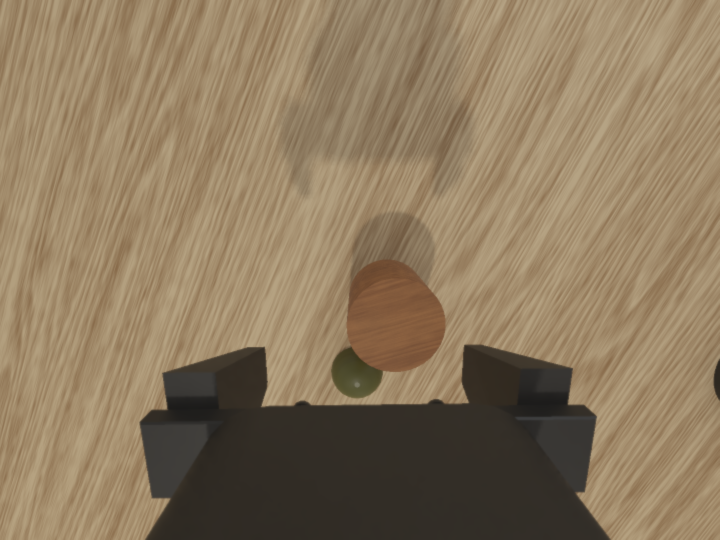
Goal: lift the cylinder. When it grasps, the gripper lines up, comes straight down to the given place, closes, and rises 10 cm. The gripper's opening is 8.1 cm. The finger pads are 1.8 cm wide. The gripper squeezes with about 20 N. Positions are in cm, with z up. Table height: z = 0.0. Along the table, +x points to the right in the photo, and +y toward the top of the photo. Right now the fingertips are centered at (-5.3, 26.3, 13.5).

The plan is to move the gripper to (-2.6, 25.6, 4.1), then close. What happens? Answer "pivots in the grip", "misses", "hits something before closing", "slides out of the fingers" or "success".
success
